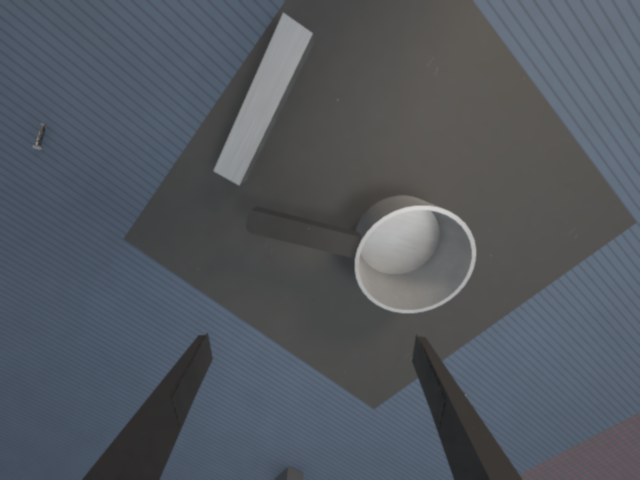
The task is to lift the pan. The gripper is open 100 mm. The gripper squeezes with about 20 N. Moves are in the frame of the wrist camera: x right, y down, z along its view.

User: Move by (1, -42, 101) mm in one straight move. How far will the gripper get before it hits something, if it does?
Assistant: All the way

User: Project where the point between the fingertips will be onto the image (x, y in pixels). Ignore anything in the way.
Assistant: (316, 253)

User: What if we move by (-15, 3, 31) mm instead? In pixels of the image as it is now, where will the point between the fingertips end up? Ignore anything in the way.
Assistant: (288, 332)

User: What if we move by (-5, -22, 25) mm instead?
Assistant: (304, 293)

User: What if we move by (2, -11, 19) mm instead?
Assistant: (317, 315)

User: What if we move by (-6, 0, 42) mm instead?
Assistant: (304, 322)

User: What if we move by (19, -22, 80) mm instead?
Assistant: (339, 279)

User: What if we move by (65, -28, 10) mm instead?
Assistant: (435, 286)

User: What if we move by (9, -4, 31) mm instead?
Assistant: (328, 320)

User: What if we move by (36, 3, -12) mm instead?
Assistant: (391, 364)
